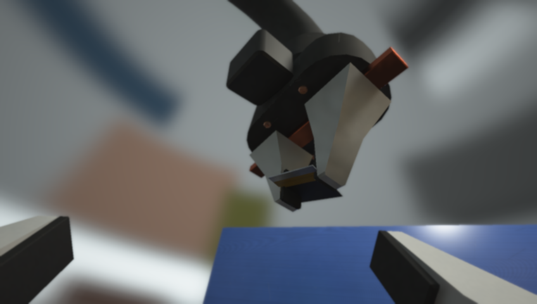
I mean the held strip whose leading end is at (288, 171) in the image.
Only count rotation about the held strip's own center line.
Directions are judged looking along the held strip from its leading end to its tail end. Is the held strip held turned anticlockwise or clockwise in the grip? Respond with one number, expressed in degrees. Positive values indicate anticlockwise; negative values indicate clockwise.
-10
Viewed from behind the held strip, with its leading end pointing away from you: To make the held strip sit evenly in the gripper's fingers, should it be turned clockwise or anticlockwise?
Clockwise
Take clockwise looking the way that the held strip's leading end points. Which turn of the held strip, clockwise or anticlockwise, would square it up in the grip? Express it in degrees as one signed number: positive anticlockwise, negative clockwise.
-10
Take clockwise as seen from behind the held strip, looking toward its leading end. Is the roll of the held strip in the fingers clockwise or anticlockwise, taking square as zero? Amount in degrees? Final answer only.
10 deg anticlockwise
